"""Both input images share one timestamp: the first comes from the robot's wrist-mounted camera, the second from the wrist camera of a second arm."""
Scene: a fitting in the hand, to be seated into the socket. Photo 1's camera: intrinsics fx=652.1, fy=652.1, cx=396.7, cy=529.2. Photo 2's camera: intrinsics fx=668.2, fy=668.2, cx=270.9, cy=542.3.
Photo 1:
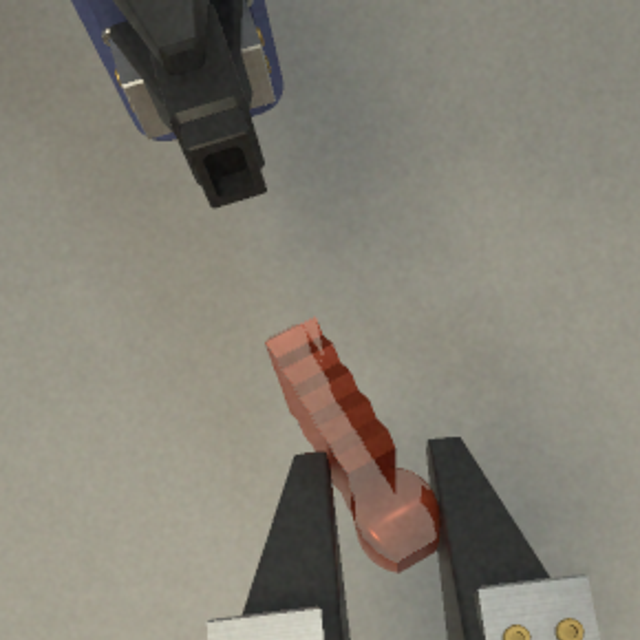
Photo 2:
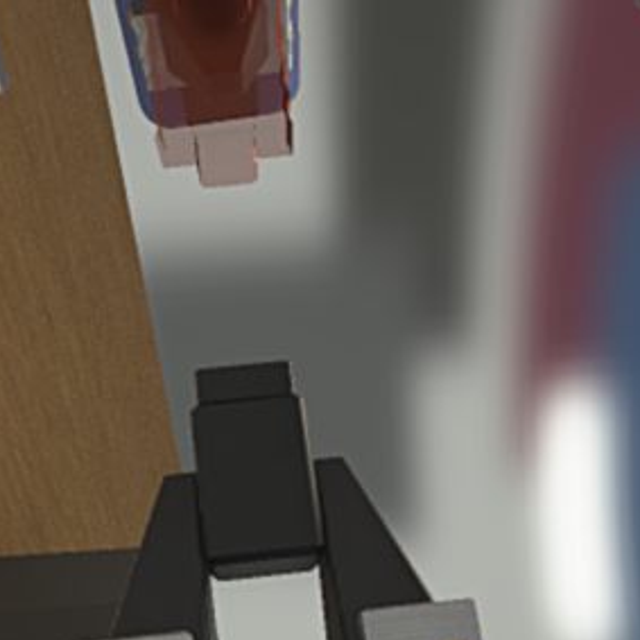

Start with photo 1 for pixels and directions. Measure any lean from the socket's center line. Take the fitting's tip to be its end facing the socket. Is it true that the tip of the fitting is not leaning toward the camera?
Yes
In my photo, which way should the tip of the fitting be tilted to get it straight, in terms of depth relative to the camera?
Toward the camera
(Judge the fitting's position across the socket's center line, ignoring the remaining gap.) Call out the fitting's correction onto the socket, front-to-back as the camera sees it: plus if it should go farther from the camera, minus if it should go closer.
+1.9 mm
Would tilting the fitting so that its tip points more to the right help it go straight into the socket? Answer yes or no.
yes
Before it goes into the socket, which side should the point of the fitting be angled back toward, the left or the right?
It should be angled back toward the right.
